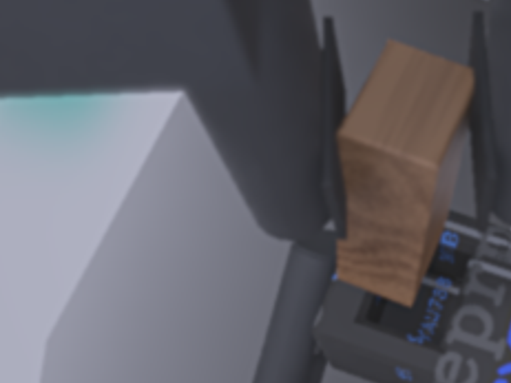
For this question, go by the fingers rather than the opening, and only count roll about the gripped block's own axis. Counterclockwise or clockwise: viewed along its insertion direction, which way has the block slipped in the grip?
It has slipped clockwise in the grip.
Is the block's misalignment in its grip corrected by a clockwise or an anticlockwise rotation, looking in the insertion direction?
Anticlockwise
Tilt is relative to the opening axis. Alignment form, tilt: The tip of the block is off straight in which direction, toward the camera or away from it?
The tip is off straight by 7.6° toward the camera.
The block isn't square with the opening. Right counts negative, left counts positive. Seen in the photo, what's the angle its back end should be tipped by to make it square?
5.9°
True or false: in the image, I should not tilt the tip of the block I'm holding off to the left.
True
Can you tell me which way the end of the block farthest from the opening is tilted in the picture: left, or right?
Right
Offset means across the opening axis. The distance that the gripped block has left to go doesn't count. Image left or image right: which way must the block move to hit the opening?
Image right
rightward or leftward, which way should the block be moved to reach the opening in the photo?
rightward
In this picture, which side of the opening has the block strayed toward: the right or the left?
It has strayed toward the left.
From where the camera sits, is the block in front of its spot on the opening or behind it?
behind
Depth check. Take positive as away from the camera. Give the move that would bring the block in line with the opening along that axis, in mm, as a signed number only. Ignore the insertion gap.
-2.7
